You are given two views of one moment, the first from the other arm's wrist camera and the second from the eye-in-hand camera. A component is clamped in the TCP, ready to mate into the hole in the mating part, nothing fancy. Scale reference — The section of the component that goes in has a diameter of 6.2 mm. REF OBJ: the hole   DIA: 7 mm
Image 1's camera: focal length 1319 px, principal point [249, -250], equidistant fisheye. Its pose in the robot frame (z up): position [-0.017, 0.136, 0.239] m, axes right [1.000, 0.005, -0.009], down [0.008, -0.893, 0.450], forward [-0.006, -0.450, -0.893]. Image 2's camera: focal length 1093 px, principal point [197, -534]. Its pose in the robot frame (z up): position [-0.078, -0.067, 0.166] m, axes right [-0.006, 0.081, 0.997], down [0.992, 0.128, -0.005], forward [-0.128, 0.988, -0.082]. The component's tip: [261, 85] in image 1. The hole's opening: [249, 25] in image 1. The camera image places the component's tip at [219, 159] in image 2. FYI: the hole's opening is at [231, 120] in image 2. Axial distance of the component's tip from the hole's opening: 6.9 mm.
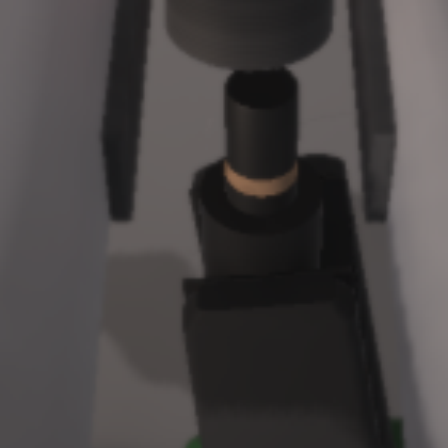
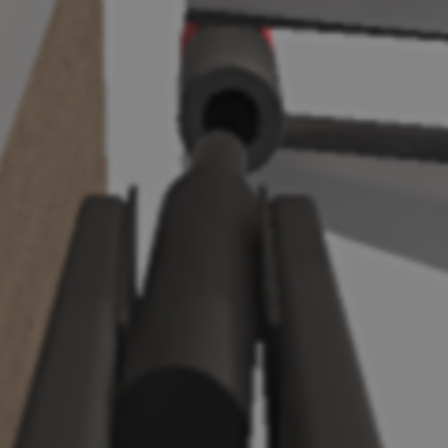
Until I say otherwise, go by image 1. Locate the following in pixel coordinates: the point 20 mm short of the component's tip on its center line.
[261, 246]
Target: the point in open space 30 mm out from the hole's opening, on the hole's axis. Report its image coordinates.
[247, 295]
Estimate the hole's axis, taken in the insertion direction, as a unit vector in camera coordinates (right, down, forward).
[0.01, -0.93, -0.38]
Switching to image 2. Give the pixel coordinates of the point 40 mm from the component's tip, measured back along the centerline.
[182, 427]
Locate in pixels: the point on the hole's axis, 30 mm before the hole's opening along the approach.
[241, 273]
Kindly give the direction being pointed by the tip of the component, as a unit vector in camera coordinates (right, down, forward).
[0.09, 0.12, 0.99]
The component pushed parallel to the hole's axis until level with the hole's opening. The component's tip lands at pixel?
[218, 130]
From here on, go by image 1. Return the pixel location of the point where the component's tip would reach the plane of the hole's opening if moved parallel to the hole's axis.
[262, 14]
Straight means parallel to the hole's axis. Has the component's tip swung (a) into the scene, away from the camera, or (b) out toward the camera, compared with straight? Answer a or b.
b
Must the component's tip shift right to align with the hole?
no
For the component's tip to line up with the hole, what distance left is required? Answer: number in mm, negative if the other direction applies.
1.0
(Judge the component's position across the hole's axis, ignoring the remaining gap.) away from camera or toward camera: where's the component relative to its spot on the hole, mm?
away from camera, 1.5 mm
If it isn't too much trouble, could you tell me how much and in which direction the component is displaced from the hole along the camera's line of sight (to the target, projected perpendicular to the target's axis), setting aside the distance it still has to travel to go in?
1.5 mm away from the camera
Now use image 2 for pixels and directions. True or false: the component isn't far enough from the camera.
False
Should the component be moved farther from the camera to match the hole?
No
